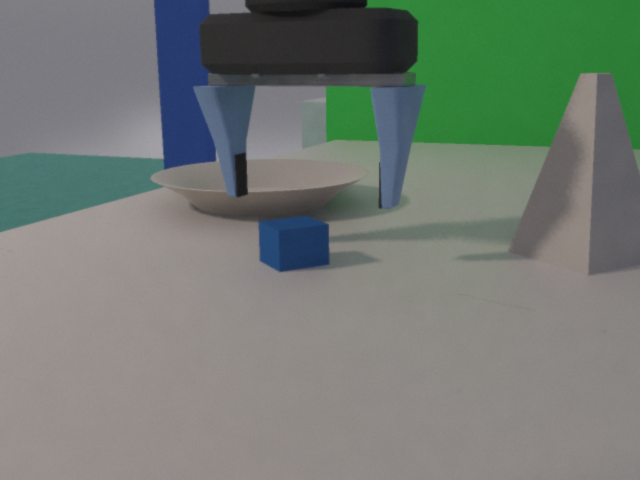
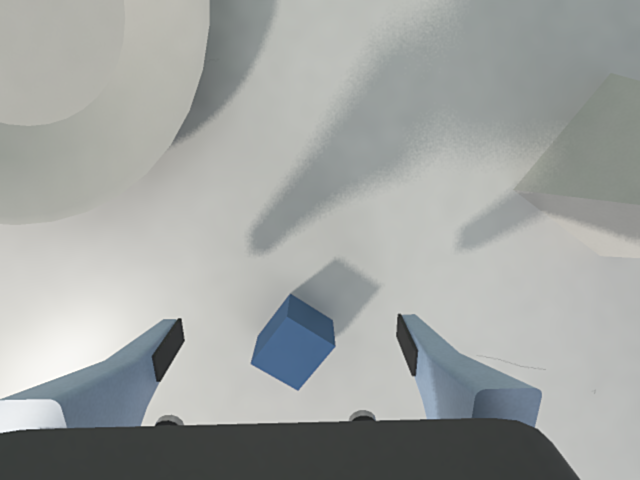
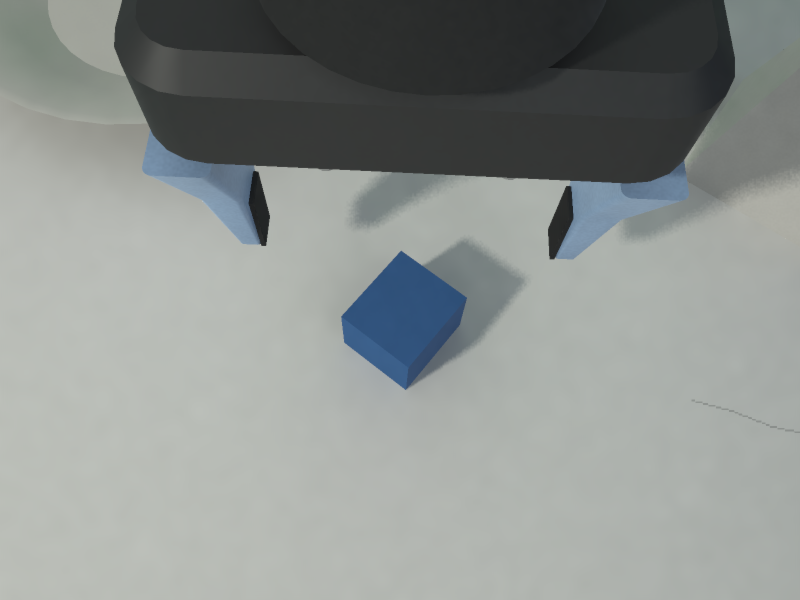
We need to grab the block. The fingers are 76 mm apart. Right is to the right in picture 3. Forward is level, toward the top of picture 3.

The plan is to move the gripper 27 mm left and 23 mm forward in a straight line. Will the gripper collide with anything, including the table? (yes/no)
no
